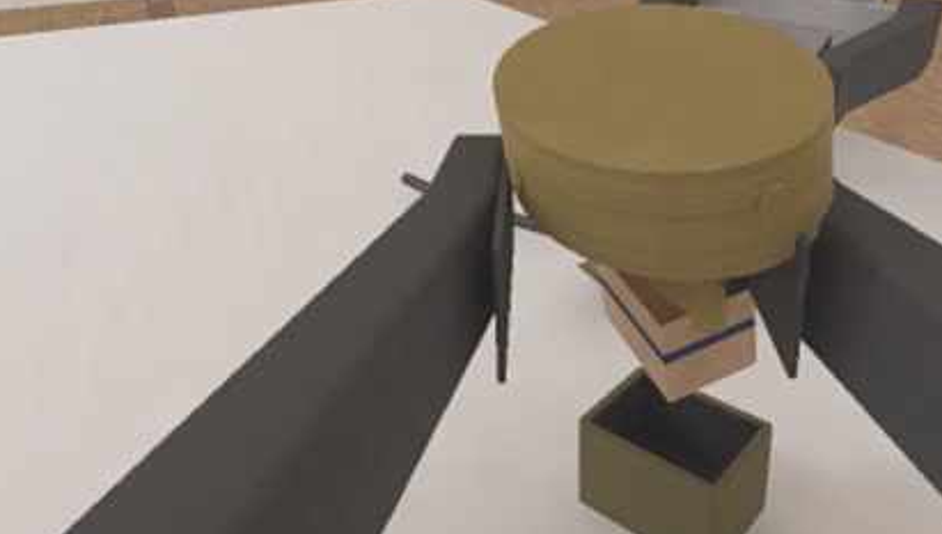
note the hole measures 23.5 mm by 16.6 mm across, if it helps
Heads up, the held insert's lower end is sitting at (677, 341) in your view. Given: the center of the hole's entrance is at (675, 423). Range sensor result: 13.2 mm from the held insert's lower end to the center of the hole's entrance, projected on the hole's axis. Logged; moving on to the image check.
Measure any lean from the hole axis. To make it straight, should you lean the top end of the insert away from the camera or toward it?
away

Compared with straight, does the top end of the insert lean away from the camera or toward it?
toward

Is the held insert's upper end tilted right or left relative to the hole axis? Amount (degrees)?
left, 6°

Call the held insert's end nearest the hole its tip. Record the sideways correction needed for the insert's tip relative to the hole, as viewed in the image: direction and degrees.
Left, 6°

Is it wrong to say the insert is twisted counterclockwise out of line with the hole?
Yes

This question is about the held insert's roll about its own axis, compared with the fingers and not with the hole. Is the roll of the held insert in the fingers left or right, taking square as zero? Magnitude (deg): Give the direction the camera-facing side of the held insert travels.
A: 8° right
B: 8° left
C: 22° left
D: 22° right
D

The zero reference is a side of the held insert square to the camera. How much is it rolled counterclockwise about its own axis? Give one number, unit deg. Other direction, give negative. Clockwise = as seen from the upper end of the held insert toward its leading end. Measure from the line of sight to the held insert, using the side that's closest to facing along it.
26

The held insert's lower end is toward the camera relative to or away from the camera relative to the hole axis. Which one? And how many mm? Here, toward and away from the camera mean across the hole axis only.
away, 5 mm

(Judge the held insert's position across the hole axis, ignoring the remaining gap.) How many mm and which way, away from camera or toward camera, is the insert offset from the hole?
5 mm away from the camera.

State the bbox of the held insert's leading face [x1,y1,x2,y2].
[609, 289, 753, 402]

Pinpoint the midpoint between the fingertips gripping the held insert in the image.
(620, 186)

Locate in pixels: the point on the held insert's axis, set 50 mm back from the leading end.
(650, 82)

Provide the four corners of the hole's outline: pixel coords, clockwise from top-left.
(591, 420), (643, 373), (759, 426), (712, 483)

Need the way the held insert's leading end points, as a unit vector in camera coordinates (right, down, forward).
[0.14, 0.87, 0.47]

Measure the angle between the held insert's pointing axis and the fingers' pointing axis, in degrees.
82°
